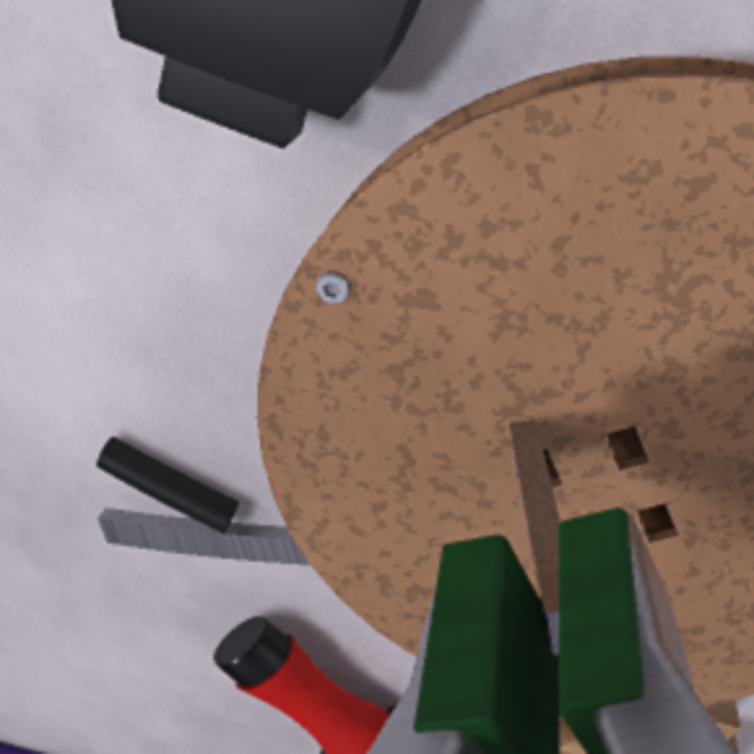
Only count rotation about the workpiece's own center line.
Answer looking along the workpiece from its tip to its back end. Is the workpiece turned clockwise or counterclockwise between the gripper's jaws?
Counterclockwise
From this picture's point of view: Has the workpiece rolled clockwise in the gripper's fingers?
Yes
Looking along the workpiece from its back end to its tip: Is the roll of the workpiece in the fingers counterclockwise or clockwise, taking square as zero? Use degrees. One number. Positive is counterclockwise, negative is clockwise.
-13
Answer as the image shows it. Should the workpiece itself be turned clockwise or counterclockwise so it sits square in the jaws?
Counterclockwise
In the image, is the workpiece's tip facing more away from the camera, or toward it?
Away
